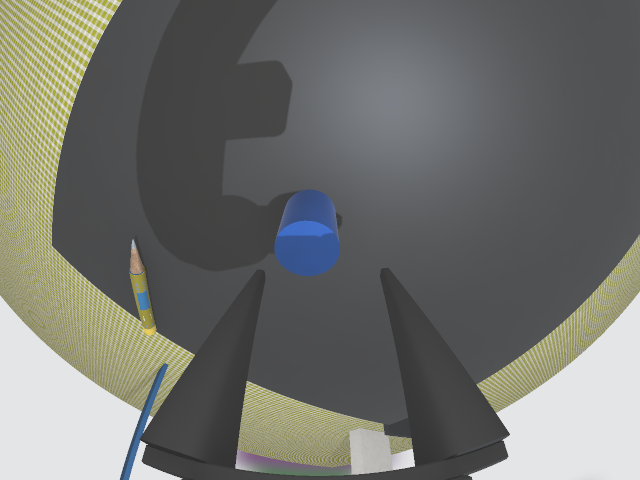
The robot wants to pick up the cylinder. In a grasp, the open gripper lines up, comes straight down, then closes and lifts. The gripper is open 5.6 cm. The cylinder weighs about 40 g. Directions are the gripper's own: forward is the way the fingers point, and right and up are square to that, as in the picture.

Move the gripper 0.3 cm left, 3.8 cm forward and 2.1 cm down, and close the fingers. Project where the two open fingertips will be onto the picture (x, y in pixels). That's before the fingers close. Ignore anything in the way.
(275, 263) and (360, 261)

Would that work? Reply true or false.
false
